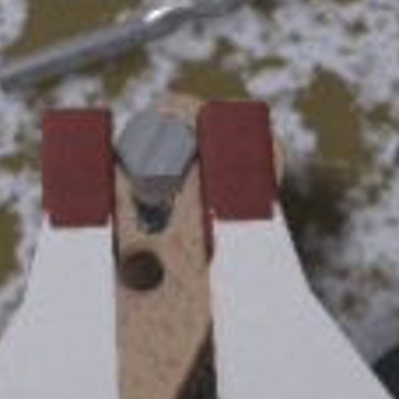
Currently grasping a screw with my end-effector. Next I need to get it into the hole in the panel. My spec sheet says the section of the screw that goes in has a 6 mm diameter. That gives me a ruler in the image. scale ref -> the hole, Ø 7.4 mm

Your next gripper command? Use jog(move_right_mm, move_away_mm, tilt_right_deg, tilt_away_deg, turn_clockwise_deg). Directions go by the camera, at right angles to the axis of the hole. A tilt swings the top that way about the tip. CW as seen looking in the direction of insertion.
jog(-2.2, 0.2, -3, 5, 0)
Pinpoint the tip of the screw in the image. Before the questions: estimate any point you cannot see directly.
[151, 216]
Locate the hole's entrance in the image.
[143, 268]
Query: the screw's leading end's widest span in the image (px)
39
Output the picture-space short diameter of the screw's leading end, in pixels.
37
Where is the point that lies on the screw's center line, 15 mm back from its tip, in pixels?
[154, 183]
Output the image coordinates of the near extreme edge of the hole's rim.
[145, 289]
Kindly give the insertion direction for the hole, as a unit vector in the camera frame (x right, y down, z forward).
[0.02, 0.46, 0.89]
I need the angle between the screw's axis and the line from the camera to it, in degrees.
17
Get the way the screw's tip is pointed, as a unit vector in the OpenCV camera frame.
[-0.04, 0.39, 0.92]
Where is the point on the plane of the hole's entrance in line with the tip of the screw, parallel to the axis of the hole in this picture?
[156, 268]
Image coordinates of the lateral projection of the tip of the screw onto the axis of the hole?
[136, 217]
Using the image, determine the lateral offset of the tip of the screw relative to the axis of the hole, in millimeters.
2.2
